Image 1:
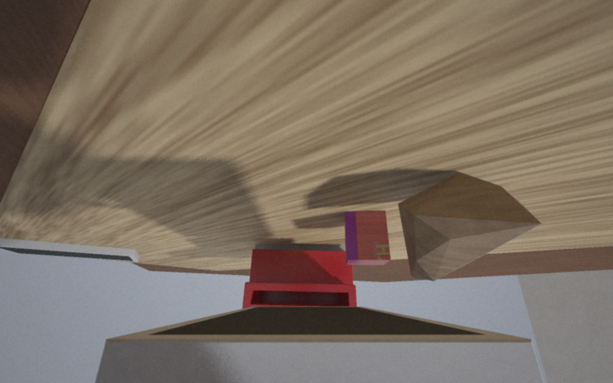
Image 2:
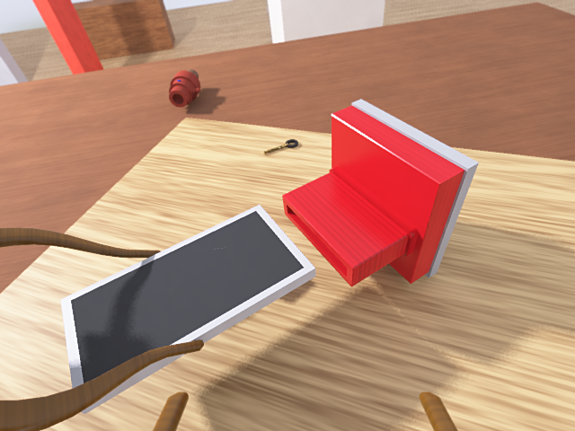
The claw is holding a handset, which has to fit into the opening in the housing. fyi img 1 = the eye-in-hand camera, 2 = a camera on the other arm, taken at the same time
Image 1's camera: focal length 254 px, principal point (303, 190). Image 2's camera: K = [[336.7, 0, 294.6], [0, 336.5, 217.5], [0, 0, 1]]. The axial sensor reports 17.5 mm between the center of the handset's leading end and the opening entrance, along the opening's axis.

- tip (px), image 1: (307, 313)
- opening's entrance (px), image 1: (299, 298)
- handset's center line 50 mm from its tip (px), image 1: (308, 321)
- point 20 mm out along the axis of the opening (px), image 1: (299, 298)
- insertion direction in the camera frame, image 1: [0.00, 0.38, 0.92]
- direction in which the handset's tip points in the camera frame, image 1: [0.00, 0.38, 0.92]
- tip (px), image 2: (285, 237)
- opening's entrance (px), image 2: (314, 237)
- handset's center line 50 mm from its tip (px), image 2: (211, 276)
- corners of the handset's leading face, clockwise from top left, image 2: (259, 204), (315, 267), (316, 276), (261, 212)
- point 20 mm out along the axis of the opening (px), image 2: (287, 252)
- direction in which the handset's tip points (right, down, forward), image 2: [0.84, -0.43, 0.33]
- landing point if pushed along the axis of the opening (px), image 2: (309, 224)
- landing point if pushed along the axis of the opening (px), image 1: (306, 311)
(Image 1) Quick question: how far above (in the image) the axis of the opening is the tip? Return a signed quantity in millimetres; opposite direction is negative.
-8.2
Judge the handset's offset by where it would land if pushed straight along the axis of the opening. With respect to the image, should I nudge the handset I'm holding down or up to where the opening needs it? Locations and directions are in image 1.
up
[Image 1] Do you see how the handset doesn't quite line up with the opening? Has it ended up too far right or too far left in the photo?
It's ended up too far right.
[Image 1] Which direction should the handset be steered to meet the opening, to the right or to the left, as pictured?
It should be steered to the left.
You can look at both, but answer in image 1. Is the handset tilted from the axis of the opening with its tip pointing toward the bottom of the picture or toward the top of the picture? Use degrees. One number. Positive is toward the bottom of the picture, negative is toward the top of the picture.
0
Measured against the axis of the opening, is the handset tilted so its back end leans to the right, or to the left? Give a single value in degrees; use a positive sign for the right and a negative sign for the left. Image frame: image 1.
0
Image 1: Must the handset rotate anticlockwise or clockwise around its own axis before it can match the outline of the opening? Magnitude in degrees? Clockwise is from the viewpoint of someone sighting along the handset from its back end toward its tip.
clockwise, 1°
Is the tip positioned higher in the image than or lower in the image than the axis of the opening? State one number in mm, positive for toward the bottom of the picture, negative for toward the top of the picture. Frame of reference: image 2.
-8.7
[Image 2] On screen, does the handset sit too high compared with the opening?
Yes
